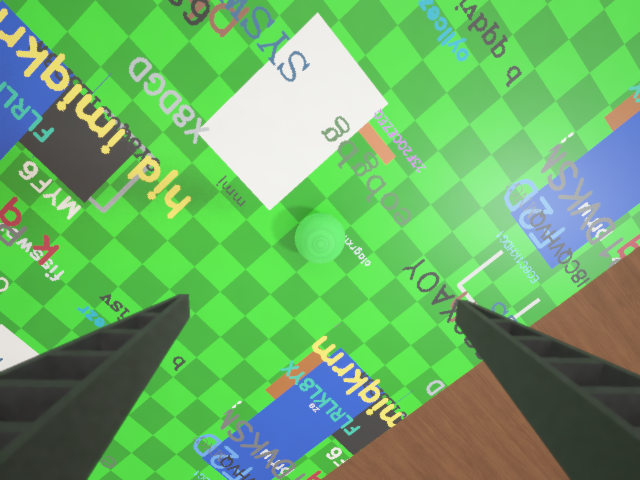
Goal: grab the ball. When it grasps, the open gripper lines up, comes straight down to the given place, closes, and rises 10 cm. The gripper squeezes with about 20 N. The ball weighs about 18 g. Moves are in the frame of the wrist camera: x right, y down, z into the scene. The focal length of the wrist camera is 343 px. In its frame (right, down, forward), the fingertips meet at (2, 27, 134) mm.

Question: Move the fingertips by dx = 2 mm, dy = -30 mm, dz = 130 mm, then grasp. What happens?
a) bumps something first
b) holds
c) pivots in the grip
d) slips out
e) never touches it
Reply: b

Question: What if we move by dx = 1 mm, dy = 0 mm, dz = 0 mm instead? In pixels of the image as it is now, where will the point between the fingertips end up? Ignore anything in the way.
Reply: (327, 308)

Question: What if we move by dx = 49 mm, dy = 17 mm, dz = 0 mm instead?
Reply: (449, 352)

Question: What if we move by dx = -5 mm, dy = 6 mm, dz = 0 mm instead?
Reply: (312, 324)

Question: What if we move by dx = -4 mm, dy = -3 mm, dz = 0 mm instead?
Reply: (313, 301)
